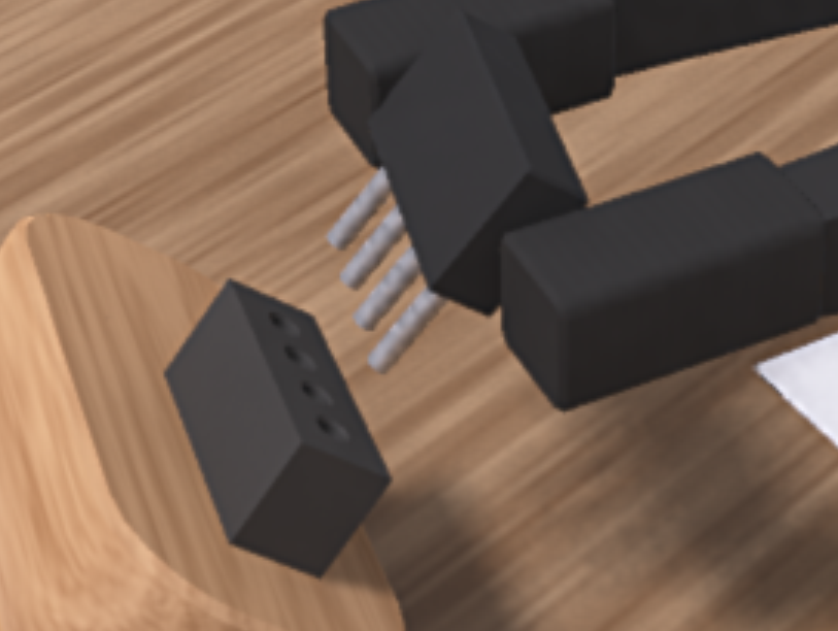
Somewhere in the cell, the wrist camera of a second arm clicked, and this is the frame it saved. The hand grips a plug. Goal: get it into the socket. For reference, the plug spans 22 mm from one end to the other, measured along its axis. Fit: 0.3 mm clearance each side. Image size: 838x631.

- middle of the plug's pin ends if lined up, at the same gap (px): [357, 305]
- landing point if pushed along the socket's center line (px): [307, 371]
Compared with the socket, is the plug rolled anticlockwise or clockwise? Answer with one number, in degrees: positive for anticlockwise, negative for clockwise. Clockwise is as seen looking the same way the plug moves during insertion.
1.7
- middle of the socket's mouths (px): [308, 375]
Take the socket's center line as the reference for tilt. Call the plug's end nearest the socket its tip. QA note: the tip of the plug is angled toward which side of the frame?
Left
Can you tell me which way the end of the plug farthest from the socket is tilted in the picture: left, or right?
Right
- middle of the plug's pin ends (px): [356, 301]
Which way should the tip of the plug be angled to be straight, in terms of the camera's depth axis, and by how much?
Toward the camera, 7.0°
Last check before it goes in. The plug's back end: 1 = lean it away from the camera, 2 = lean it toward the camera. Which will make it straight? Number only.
1
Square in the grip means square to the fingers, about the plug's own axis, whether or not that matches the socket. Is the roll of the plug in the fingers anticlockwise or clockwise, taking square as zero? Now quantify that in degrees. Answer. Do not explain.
9.2° clockwise
